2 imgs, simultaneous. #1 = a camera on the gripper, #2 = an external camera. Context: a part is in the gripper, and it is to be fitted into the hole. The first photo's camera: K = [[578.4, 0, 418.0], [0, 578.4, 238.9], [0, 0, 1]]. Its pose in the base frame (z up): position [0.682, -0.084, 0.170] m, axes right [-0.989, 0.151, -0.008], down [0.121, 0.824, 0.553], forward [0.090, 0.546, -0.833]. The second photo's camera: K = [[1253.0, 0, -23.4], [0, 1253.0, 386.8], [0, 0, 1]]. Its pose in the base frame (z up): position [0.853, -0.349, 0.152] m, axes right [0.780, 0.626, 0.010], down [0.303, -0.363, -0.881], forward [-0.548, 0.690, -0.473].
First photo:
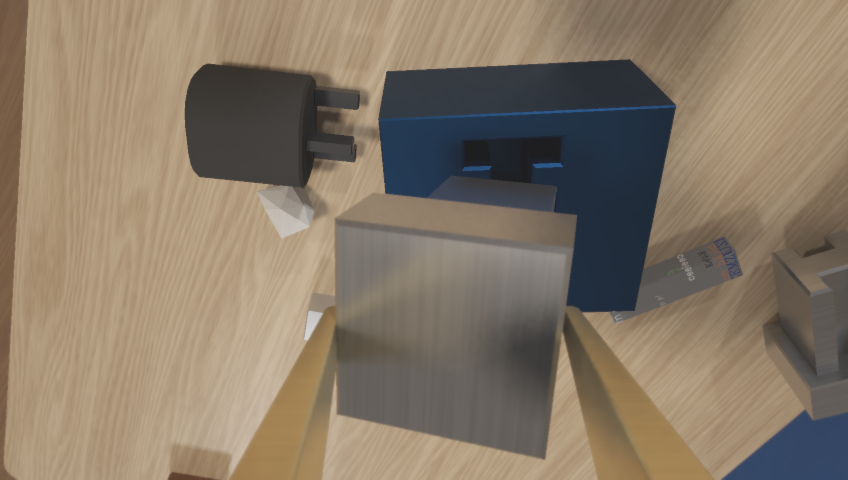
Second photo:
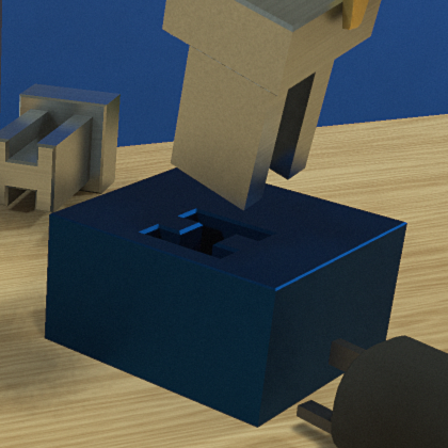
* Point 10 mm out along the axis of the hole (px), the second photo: (210, 204)
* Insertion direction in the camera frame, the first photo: [0.01, -0.55, 0.83]
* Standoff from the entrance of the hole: 23.3 mm
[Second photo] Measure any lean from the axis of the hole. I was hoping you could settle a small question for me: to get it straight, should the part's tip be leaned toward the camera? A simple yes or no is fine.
Yes
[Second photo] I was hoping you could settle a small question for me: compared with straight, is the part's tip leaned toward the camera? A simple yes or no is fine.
No
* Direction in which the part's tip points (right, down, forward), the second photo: [-0.01, 0.65, 0.76]
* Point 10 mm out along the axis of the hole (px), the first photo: (515, 198)
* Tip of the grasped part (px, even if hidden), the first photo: (499, 229)
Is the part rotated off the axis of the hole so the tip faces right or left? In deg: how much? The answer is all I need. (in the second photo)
4 degrees left
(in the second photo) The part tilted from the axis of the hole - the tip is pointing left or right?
Left
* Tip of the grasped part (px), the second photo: (237, 168)
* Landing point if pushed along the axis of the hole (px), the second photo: (229, 235)
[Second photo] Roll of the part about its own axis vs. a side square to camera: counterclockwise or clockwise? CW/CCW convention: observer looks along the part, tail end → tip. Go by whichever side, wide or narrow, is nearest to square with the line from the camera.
Clockwise
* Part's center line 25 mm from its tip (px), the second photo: (250, 106)
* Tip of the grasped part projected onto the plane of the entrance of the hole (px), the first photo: (491, 192)
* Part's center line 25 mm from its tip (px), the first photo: (484, 257)
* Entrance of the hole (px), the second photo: (207, 232)
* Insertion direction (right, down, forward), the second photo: [-0.01, 0.88, 0.47]
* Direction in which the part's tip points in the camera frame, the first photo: [0.28, -0.31, 0.91]
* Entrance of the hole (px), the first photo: (511, 183)
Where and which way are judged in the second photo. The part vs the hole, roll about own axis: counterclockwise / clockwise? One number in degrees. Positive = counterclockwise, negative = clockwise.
-3
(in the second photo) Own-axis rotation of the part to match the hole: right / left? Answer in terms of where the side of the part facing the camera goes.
Right
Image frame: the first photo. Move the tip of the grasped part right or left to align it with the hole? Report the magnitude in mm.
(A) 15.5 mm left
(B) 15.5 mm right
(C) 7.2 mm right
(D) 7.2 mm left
C
